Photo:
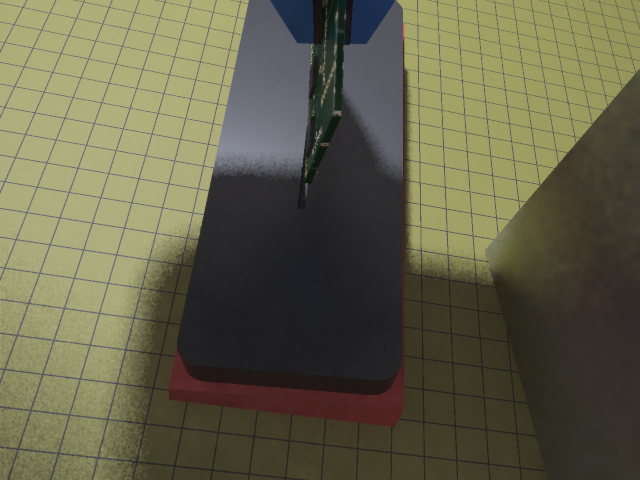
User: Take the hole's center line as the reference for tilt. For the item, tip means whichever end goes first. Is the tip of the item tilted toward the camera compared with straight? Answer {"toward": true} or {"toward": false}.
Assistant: {"toward": false}
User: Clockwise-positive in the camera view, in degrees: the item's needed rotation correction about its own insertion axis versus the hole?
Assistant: 3.6°
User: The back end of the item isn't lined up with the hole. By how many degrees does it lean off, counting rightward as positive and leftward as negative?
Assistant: +6.1°
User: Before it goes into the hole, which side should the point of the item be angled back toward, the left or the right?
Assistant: It should be angled back toward the right.
